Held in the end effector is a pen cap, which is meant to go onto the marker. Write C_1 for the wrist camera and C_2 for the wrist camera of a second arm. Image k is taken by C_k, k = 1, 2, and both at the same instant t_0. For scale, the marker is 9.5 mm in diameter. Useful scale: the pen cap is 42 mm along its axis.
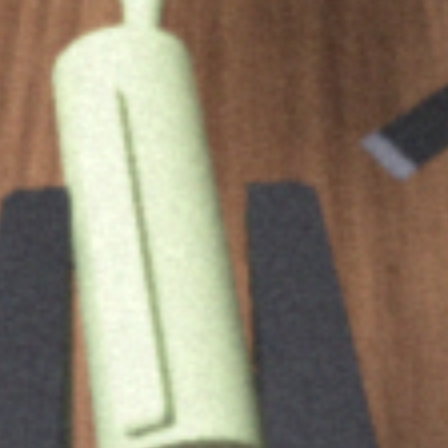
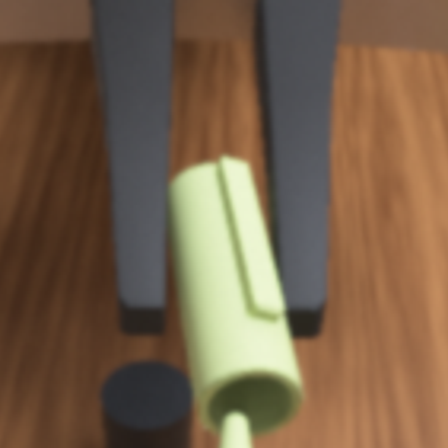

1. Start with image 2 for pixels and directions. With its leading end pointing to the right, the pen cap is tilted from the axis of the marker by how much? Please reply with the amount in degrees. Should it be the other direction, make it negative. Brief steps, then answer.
Leading end at (250, 405)
30 mm back along its center line: (218, 250)
If it were straight, that would be at (248, 258)
The difference has a component of 29.5 px to the left
At about 7.07 px/mm, that's 29.5 / 7.07 = 4.2 mm
Its rear end leans asin(4.2 / 30) = 8° that way, so its leading end points to the right
Answer: +8

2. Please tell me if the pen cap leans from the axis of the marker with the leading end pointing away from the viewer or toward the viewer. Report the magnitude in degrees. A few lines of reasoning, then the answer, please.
Leading end at (250, 405)
30 mm back along its center line: (218, 250)
If it were straight, that would be at (248, 258)
The difference has a component of 9.7 px toward the viewer
At about 5.59 px/mm, that's 9.7 / 5.59 = 1.7 mm
Its rear end leans asin(1.7 / 30) = 3° that way, so its leading end points away from the viewer
Answer: 3 degrees away
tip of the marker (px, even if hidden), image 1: (142, 47)
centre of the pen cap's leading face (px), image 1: (121, 70)
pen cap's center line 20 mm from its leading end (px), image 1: (149, 244)
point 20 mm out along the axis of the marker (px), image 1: (139, 225)
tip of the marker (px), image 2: (235, 422)
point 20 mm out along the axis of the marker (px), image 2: (235, 316)
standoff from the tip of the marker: 2.8 mm
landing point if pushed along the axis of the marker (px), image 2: (250, 422)
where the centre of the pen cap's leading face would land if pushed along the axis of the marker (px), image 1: (122, 47)

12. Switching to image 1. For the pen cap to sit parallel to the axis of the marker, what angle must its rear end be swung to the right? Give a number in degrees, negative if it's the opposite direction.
-8

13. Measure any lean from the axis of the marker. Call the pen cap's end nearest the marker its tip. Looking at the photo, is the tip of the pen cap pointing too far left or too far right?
It's pointing too far left.
